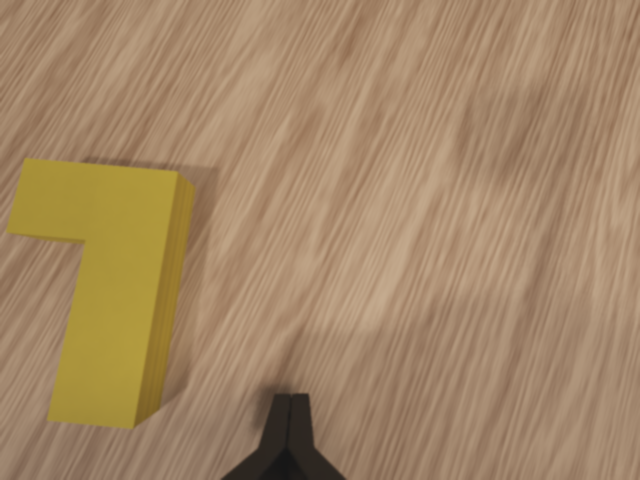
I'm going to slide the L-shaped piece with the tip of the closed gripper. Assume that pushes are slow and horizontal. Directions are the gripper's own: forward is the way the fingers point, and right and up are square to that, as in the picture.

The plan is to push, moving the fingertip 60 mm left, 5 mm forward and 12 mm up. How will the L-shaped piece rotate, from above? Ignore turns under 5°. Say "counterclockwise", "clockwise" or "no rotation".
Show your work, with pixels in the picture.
The push goes from (292, 415) to (125, 379).
In the picture, it goes mostly left.
The center of mass is at (116, 267). Projected to the push's height, it's at (122, 268).
The push's line passes below the center of mass.
Pushing left, below the center of mass, turns it clockwise.
Answer: clockwise
